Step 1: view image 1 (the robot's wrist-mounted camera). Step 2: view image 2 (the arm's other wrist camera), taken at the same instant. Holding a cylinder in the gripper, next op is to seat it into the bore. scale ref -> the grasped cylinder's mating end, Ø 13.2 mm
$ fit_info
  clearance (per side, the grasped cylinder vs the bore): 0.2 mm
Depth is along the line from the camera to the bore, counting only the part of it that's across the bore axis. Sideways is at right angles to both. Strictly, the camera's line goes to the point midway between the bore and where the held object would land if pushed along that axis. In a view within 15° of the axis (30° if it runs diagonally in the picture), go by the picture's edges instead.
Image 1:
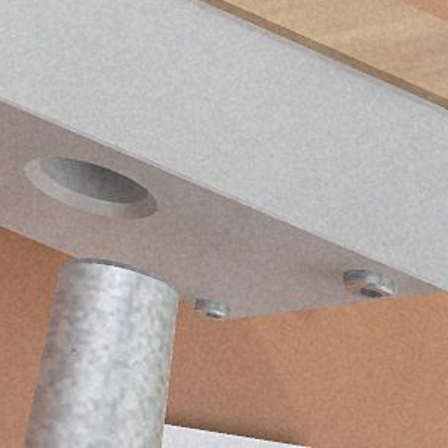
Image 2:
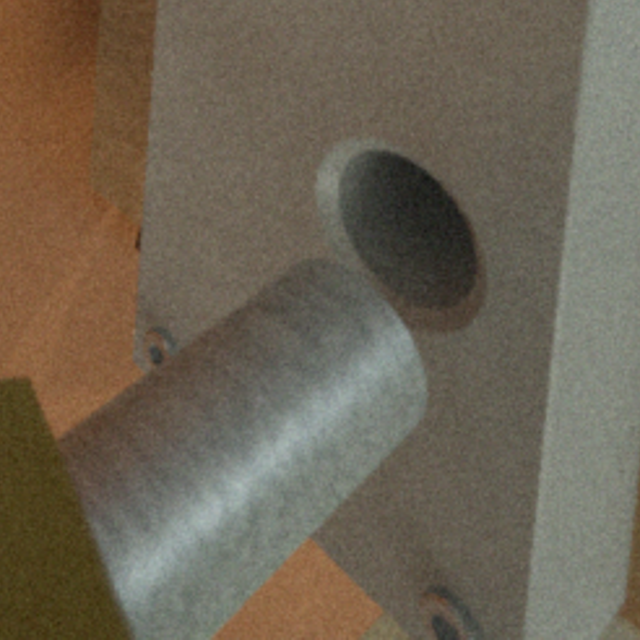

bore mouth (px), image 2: (394, 232)
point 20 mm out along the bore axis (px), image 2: (259, 311)
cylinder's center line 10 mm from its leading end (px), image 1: (103, 373)
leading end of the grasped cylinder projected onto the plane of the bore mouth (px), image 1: (136, 202)
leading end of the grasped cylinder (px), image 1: (119, 277)
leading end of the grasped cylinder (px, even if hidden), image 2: (355, 338)
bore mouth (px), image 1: (89, 189)
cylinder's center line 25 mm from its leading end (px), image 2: (161, 505)
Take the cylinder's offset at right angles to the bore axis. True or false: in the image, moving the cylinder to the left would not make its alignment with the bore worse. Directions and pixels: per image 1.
True
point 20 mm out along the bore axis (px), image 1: (41, 362)
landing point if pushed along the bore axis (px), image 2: (411, 300)
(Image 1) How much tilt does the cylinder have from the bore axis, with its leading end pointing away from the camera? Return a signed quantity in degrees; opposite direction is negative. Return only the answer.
+1
